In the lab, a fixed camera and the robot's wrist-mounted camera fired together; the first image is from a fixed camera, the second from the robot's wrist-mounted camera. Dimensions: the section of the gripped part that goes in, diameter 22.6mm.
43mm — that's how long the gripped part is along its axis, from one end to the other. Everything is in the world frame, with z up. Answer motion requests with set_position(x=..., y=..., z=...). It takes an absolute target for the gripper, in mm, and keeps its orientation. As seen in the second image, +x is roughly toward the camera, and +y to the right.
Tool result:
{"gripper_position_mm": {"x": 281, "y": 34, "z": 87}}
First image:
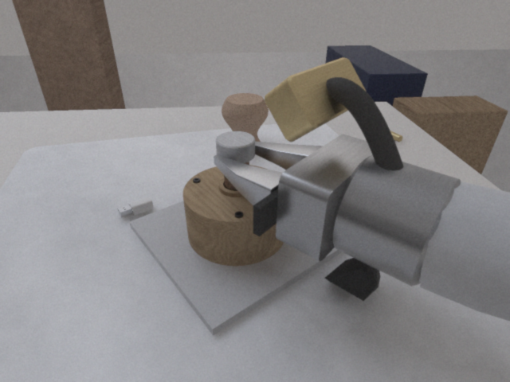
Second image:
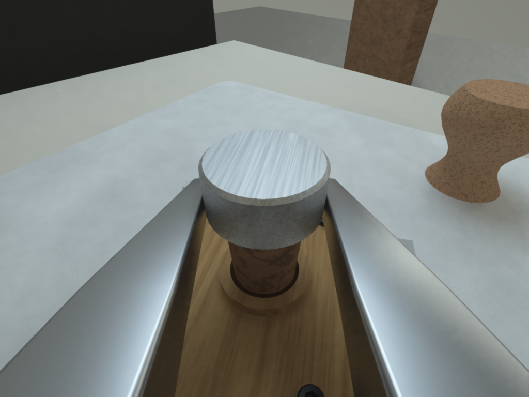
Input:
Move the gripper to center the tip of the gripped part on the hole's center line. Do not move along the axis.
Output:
set_position(x=281, y=34, z=87)
